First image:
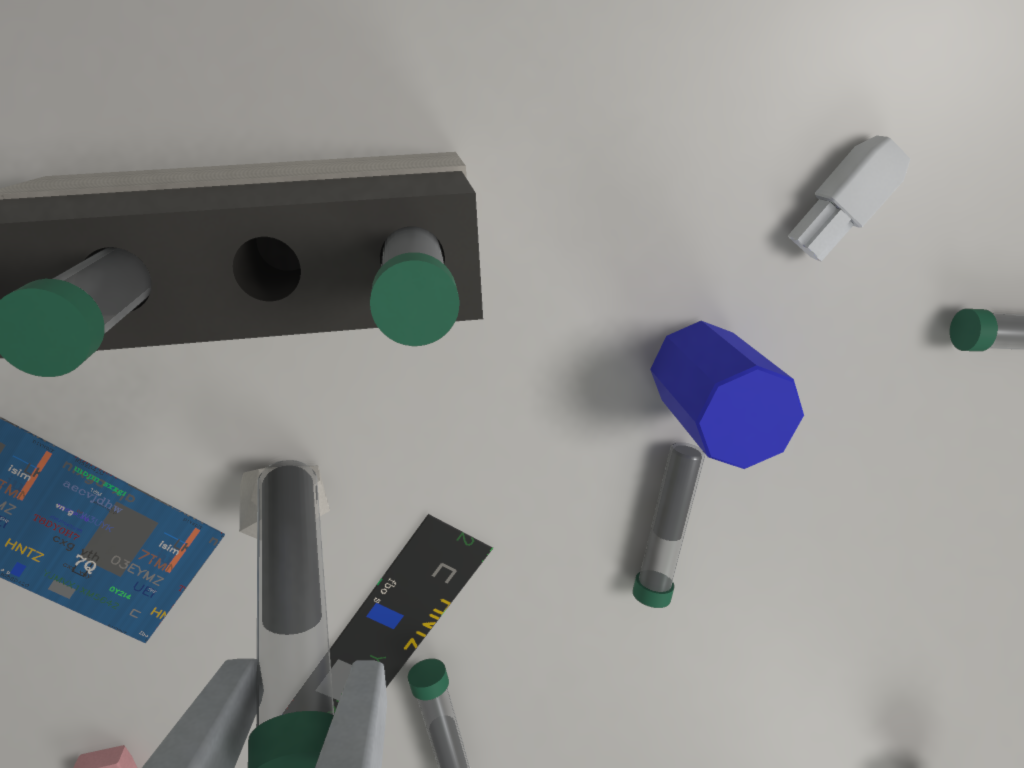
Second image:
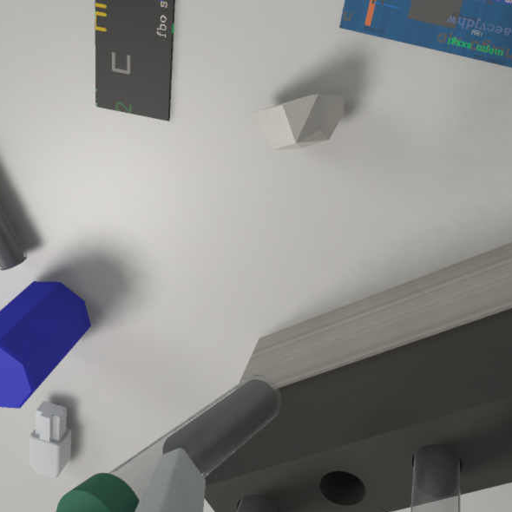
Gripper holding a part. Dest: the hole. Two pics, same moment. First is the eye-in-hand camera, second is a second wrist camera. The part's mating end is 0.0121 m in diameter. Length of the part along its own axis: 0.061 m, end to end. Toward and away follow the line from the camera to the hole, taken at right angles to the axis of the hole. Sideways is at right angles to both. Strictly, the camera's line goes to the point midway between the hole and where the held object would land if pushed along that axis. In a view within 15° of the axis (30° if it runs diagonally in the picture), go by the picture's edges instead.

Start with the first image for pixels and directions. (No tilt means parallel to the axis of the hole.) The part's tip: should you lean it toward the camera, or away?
away
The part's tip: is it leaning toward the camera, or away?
toward
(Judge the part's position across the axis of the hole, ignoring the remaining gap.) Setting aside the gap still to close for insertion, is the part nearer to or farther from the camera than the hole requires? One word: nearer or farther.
farther
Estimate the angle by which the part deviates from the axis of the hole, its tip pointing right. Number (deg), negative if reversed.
-15
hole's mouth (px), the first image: (267, 269)
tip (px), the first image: (287, 478)
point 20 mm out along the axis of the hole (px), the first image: (248, 295)
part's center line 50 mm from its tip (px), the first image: (295, 703)
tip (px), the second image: (262, 396)
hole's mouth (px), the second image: (342, 488)
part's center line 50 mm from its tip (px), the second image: (131, 496)
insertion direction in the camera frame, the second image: [0.19, -0.42, 0.89]
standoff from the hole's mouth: 9.2 mm
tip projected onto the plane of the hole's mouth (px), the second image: (271, 374)
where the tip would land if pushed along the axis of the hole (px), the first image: (293, 458)
